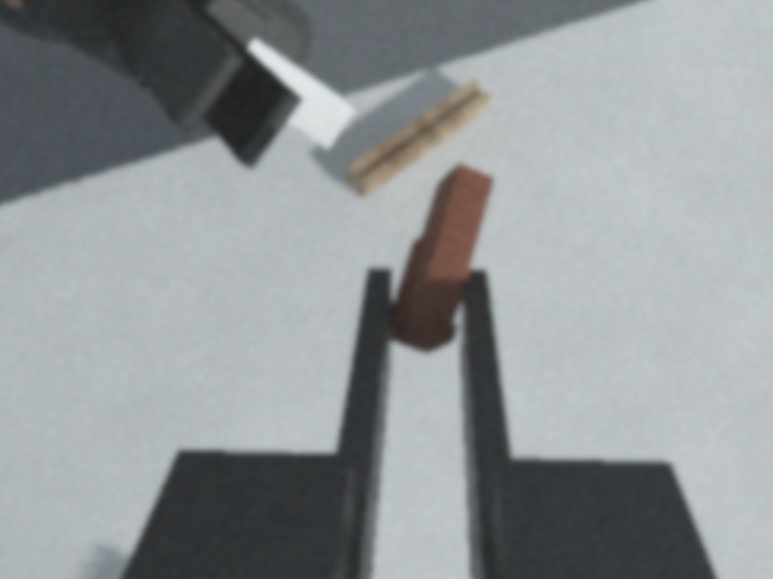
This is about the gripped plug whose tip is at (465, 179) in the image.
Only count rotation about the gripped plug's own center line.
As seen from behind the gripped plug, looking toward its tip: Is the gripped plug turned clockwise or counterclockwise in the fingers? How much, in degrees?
19 degrees clockwise
